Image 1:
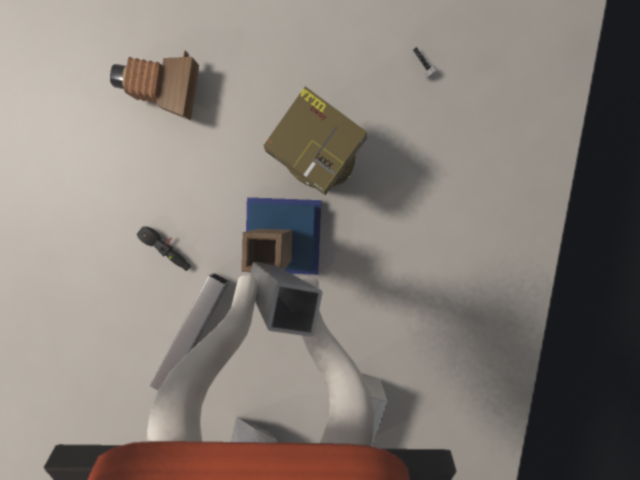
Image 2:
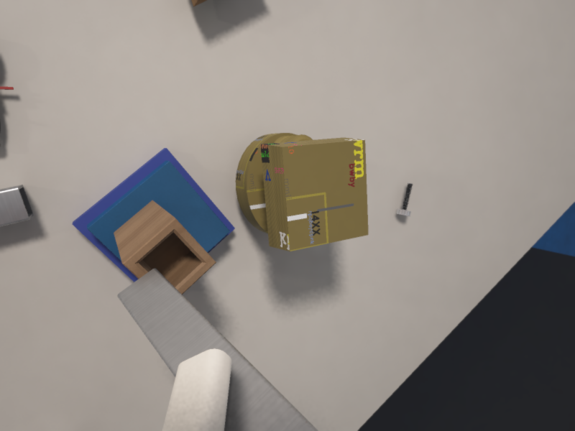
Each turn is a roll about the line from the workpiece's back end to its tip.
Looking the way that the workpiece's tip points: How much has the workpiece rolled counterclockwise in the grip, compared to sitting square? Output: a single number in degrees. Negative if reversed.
-9
